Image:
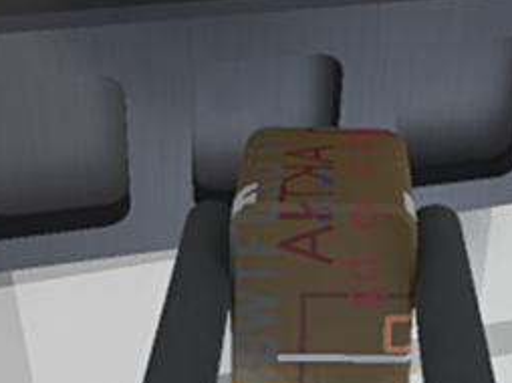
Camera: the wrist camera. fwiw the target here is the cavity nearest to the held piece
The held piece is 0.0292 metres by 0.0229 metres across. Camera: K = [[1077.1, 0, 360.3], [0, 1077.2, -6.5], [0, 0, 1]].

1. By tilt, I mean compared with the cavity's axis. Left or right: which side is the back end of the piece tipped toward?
Left
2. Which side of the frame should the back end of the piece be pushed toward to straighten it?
Right
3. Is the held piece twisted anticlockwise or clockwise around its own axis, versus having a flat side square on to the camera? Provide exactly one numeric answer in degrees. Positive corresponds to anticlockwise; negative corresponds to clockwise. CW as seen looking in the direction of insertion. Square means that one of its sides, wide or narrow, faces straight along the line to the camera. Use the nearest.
0.0
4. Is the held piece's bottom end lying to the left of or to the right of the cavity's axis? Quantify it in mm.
right, 4.7 mm
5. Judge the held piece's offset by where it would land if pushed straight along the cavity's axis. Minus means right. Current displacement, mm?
-4.7 mm
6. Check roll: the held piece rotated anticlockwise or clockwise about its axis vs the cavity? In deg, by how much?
anticlockwise, 0.2°
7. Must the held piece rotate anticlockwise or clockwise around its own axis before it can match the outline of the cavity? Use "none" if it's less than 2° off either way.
none
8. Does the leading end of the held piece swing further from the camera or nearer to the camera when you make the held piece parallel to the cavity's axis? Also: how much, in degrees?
nearer, 17.4°
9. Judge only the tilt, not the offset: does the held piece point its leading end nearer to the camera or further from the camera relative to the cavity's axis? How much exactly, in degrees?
further, 17.4°
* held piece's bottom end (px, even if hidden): [324, 217]
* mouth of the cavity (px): [266, 136]
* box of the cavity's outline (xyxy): [189, 51, 345, 216]
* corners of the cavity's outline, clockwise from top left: [189, 65], [345, 51], [334, 198], [192, 216]
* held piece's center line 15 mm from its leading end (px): [322, 274]
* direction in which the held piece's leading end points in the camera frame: [-0.02, -0.30, 0.95]
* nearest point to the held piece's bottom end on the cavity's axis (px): [292, 224]
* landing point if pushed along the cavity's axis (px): [295, 130]
